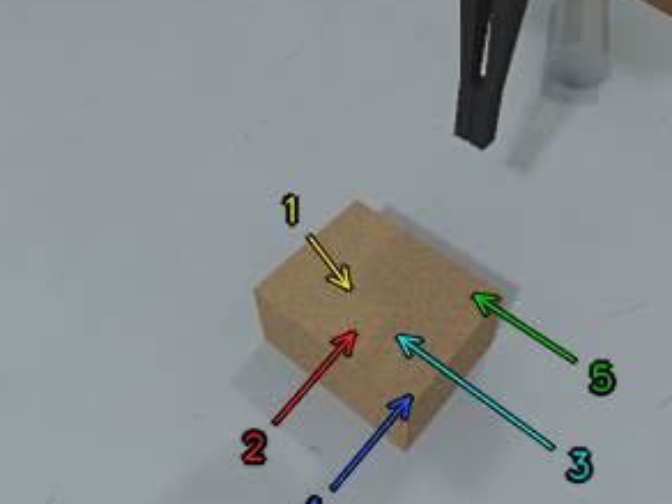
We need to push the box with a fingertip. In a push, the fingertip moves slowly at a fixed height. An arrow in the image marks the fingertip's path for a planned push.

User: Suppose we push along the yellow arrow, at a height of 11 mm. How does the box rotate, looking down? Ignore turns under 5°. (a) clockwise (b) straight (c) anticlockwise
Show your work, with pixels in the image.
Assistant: The push goes from (309, 237) to (348, 287).
In the image, it goes mostly down.
The center of mass is at (379, 317). Projected to the push's height, it's at (379, 326).
The push's line passes through the center of mass.
Pushing down, through the center of mass, slides it with almost no turn.
Answer: b
